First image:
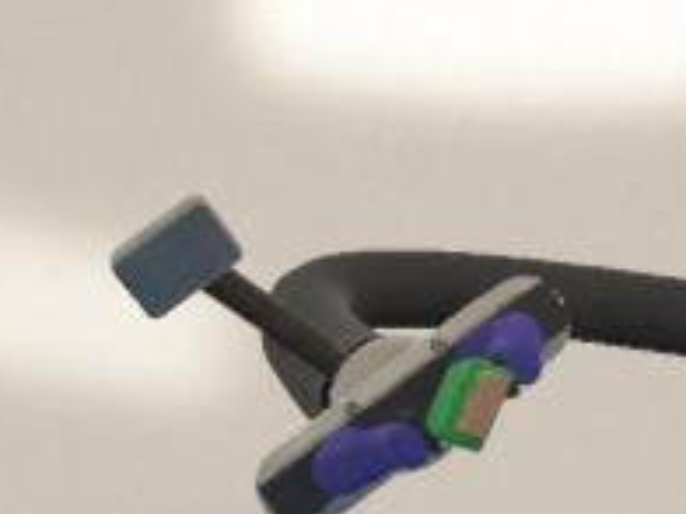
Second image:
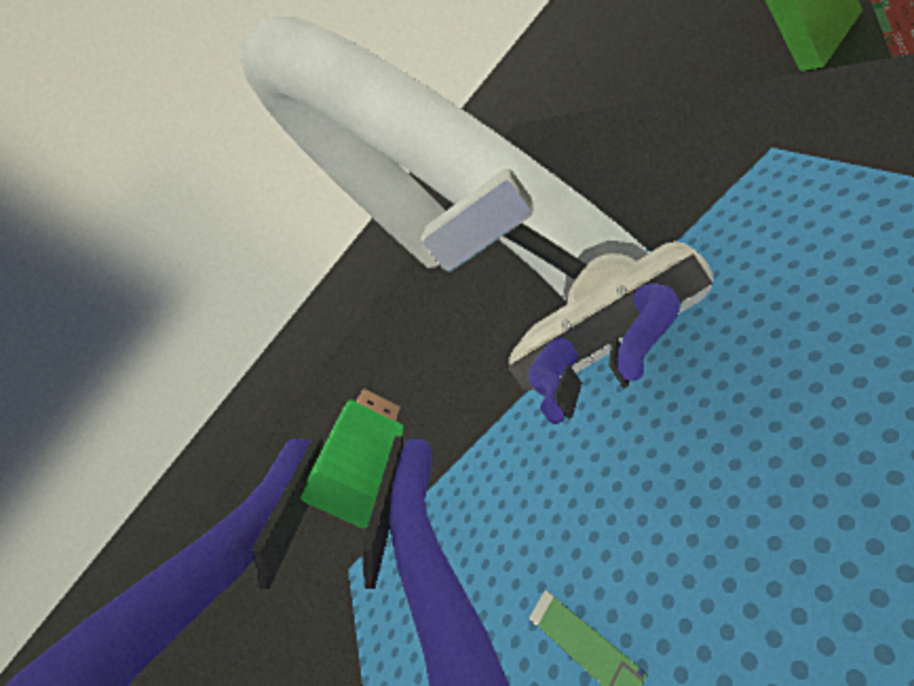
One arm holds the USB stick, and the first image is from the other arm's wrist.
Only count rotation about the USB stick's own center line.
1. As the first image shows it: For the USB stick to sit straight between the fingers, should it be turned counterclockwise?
no

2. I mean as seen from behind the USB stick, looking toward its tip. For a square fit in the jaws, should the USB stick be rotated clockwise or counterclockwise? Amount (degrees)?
counterclockwise, 30°

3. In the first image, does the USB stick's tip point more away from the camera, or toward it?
toward
